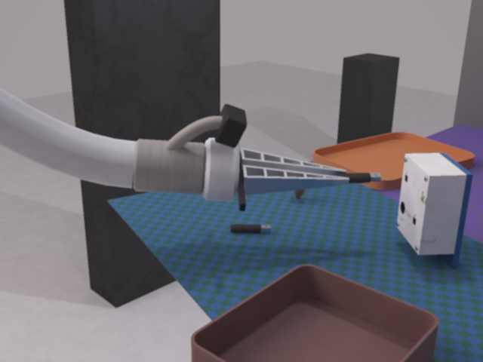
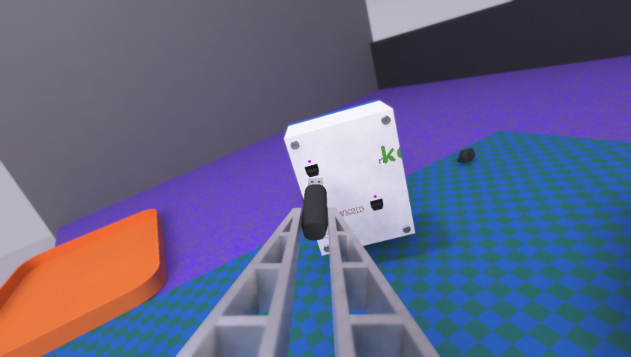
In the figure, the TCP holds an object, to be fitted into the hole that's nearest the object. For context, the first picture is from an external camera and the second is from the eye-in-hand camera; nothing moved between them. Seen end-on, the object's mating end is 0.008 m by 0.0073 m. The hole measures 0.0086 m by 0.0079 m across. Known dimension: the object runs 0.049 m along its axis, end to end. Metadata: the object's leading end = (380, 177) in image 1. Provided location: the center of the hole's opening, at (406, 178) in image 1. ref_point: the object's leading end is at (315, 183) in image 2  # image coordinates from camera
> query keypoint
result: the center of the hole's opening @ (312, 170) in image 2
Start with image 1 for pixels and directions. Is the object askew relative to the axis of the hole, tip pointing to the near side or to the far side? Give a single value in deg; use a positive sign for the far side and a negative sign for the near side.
-1.9
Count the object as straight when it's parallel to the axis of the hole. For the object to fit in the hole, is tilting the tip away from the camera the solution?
Yes
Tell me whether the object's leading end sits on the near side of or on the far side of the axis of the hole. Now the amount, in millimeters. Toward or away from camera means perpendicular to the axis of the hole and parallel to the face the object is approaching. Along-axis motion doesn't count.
near side, 4 mm
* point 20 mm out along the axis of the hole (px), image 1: (388, 178)
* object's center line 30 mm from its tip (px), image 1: (353, 178)
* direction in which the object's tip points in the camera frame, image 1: [1.00, -0.02, 0.05]
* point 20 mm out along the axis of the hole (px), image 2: (312, 182)
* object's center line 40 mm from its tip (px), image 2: (314, 220)
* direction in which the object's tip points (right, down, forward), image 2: [0.01, -0.39, 0.92]
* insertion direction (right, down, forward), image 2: [-0.02, -0.37, 0.93]
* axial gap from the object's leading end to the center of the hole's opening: 31 mm
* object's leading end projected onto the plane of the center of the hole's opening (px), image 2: (315, 165)
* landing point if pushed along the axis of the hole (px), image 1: (407, 176)
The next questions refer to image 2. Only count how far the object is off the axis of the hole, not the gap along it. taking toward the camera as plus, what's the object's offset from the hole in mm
+4 mm
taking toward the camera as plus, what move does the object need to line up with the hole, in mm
-4 mm
